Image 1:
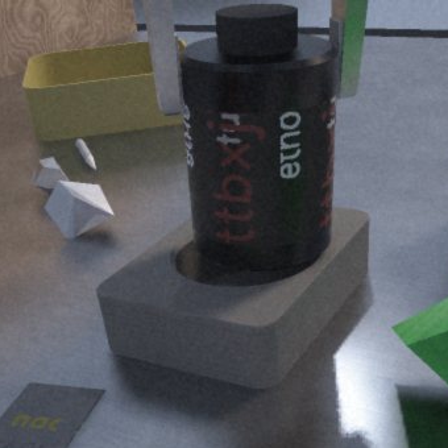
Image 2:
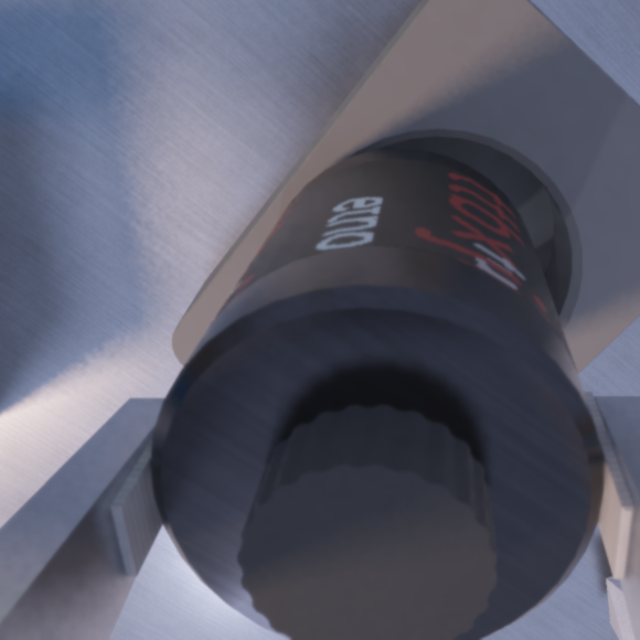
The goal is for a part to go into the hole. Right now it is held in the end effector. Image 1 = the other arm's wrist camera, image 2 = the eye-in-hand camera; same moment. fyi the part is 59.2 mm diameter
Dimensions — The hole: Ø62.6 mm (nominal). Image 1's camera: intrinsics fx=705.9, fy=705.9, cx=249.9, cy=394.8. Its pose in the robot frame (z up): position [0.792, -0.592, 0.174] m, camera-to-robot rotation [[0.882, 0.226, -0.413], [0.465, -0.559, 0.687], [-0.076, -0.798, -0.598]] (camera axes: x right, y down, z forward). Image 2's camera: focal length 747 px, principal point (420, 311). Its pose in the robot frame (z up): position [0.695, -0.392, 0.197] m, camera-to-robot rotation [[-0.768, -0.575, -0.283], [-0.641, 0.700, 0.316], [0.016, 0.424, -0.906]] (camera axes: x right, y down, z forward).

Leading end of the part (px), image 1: (262, 241)
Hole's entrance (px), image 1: (245, 250)
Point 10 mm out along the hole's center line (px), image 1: (243, 228)
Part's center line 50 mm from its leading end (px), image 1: (259, 123)
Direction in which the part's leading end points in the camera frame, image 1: [0.03, 0.80, 0.60]
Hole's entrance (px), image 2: (436, 276)
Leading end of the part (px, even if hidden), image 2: (402, 279)
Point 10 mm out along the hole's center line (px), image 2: (437, 294)
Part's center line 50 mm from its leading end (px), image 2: (388, 394)
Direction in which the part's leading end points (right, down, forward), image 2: [0.02, -0.41, 0.91]
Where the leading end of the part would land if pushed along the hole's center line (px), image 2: (402, 274)
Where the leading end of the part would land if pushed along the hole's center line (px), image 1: (262, 247)
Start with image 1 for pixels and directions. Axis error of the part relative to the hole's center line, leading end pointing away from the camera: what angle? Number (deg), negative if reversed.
0
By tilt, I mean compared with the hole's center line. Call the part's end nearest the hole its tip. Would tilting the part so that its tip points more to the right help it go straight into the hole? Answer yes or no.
yes
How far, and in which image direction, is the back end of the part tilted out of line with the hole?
2° to the right
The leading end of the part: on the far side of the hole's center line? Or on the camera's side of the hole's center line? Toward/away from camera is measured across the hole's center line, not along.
Far side
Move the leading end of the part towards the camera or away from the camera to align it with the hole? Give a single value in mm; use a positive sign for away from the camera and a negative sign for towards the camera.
-1
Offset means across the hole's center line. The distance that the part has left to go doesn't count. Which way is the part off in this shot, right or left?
It's off to the right.
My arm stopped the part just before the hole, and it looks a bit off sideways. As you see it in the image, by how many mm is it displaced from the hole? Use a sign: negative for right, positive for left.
-8 mm
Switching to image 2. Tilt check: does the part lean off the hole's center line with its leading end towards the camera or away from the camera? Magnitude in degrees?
Away, 1°
